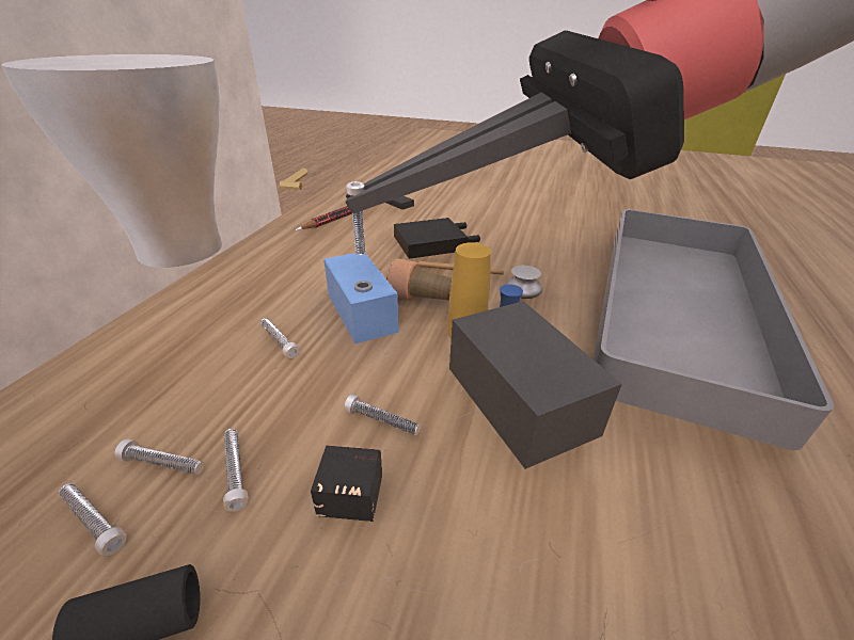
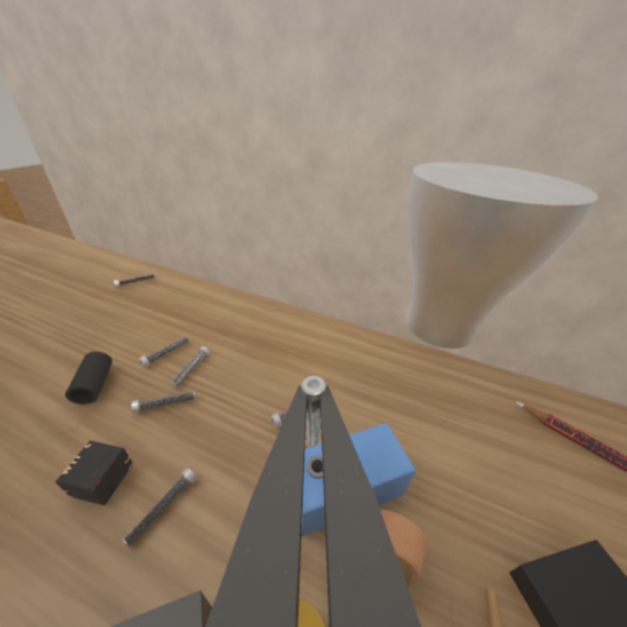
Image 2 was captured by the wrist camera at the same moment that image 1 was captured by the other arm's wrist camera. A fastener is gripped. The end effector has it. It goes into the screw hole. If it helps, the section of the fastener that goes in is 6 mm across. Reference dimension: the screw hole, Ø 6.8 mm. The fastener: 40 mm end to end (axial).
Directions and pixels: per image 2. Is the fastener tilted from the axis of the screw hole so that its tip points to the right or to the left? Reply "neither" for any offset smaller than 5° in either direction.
neither
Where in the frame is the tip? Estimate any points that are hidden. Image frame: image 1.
(360, 252)
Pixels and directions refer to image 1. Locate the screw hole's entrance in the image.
(363, 284)
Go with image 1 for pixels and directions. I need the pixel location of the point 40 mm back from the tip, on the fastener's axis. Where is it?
(355, 185)
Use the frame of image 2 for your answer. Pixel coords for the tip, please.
(313, 440)
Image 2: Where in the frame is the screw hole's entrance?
(317, 465)
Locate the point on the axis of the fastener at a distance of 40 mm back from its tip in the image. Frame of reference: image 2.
(313, 384)
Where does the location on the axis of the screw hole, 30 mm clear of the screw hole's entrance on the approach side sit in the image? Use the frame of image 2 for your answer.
(321, 432)
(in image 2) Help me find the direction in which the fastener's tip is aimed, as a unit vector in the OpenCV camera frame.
[0.00, 0.80, 0.61]
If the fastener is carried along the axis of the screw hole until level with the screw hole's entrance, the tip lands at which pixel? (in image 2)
(311, 465)
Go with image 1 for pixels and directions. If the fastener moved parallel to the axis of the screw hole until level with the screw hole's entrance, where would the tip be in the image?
(363, 287)
